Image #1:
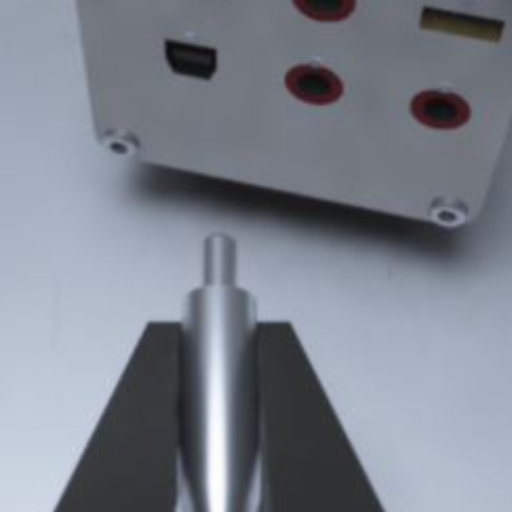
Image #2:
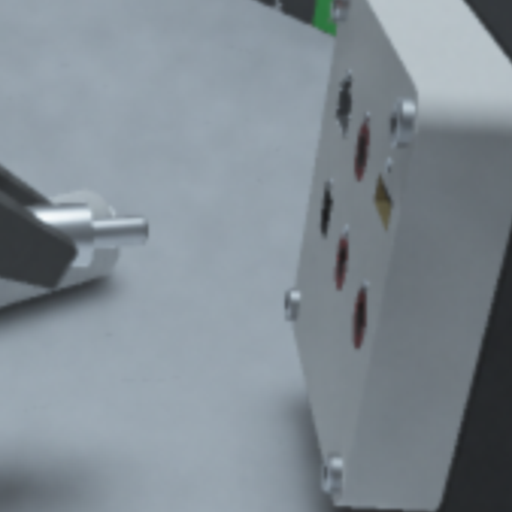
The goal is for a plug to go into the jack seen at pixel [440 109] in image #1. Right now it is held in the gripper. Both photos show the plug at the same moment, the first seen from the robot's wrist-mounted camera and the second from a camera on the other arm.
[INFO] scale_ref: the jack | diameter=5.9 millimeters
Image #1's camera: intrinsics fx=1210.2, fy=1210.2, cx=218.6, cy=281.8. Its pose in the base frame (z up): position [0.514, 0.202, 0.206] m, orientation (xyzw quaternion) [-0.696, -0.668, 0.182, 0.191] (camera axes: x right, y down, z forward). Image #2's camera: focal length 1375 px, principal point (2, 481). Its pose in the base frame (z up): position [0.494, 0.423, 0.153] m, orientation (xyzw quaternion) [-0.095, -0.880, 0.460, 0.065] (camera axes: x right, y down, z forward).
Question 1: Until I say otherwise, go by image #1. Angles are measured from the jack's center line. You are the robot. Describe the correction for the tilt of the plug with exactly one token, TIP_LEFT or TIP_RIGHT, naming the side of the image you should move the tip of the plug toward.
TIP_RIGHT
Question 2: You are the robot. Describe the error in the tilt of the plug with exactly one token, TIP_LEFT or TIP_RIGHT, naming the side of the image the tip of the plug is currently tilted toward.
TIP_LEFT
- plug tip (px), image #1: (219, 240)
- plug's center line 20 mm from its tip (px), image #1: (219, 358)
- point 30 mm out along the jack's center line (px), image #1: (408, 260)
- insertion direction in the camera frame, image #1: [0.25, -0.83, 0.49]
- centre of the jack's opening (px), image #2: (359, 318)
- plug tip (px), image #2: (145, 230)
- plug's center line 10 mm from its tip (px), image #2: (91, 233)
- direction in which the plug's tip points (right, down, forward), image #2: [0.98, -0.10, 0.16]
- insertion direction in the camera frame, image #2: [1.00, 0.06, -0.04]
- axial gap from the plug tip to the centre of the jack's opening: 34 mm
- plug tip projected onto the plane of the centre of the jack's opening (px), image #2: (336, 239)
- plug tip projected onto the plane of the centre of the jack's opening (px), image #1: (269, 73)
